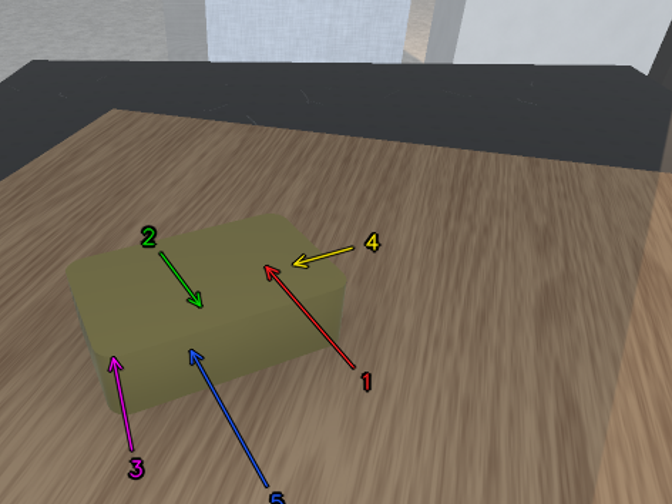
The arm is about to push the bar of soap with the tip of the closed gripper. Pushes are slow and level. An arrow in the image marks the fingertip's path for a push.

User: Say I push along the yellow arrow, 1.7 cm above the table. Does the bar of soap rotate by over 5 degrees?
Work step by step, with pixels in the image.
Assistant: The push goes from (352, 247) to (294, 264).
In the image, it goes mostly left.
The center of mass is at (205, 302). Projected to the push's height, it's at (205, 290).
The push's line passes through the center of mass.
Pushing left, through the center of mass, slides it with almost no turn.
Answer: No.
